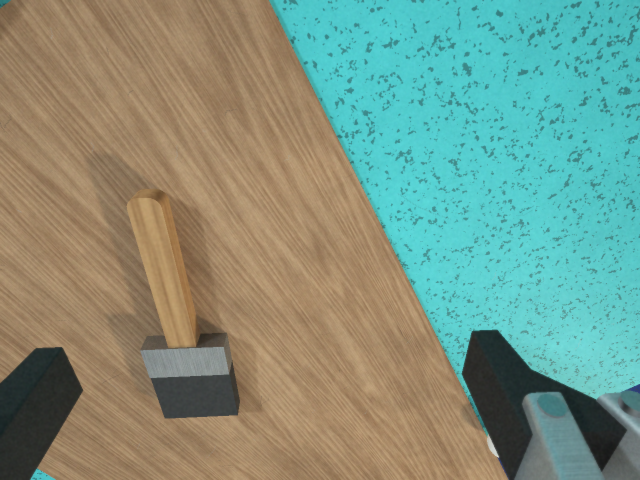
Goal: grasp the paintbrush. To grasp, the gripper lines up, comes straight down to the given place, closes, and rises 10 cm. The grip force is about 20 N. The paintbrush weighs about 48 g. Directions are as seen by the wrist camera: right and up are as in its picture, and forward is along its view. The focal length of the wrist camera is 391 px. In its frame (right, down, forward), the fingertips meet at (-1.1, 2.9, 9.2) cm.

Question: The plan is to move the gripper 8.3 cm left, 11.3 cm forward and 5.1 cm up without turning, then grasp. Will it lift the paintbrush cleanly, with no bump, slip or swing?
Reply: Yes.

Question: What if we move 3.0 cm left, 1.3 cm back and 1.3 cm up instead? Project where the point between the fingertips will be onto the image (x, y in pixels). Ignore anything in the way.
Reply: (114, 319)

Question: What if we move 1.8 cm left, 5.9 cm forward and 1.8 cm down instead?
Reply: (244, 361)

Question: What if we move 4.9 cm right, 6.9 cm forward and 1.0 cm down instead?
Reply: (412, 335)
